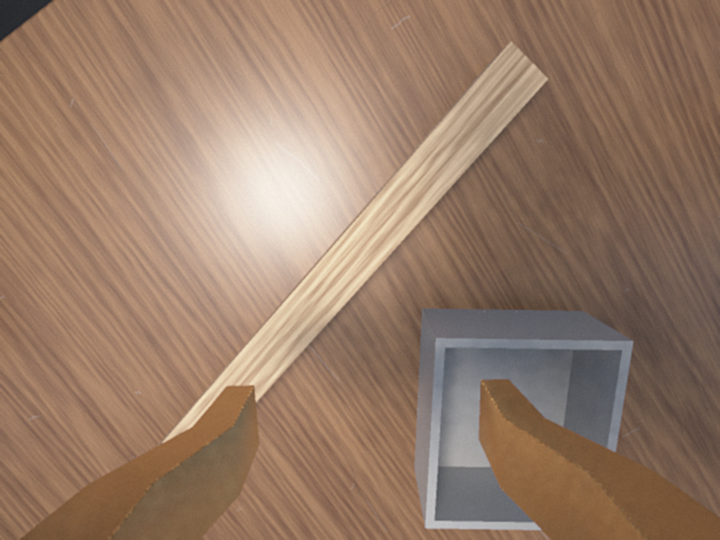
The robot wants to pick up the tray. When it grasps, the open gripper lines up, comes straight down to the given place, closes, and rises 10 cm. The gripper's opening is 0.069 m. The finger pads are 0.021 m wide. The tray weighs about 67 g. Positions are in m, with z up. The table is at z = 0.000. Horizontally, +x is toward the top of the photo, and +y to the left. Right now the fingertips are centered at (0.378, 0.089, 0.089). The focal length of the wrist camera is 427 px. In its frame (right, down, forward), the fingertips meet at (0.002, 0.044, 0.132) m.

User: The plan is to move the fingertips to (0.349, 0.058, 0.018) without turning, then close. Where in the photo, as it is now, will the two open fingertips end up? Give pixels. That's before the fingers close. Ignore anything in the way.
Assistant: (358, 390) and (500, 386)

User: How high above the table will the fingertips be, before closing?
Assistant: 0.018 m

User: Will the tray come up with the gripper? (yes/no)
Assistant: yes

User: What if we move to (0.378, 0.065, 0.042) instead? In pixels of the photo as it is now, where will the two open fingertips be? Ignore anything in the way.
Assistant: (341, 354) and (506, 350)

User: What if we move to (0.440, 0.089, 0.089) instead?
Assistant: (245, 214) and (492, 207)

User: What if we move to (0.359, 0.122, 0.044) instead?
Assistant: (207, 397) and (369, 393)

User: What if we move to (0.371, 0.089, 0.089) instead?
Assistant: (258, 435) and (478, 430)

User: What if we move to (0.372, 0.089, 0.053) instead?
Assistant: (279, 379) and (453, 375)

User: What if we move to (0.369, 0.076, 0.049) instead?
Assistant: (315, 382) and (484, 378)

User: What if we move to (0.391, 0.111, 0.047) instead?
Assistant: (226, 329) and (398, 324)
